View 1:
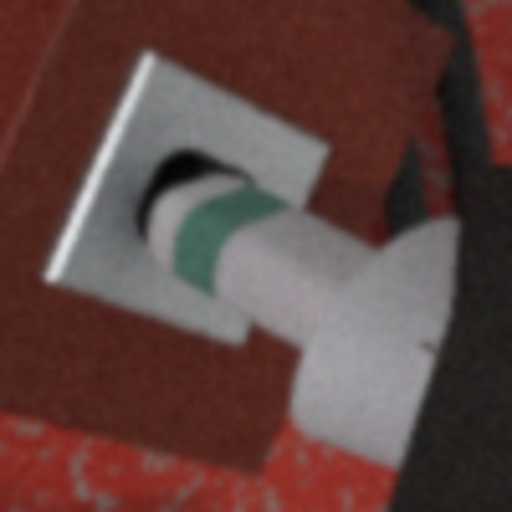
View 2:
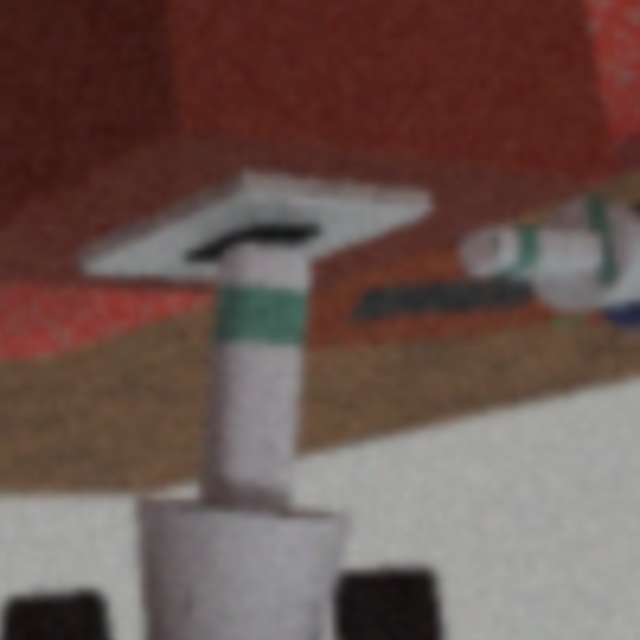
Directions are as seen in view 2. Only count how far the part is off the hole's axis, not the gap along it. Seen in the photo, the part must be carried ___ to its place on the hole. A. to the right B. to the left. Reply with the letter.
B
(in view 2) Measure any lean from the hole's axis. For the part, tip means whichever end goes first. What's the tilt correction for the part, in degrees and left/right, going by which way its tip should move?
12° left
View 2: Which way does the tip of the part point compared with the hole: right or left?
Right
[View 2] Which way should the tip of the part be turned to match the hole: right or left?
Left
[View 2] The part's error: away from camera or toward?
Toward the camera.
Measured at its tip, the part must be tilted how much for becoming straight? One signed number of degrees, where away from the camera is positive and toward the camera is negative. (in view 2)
+8°
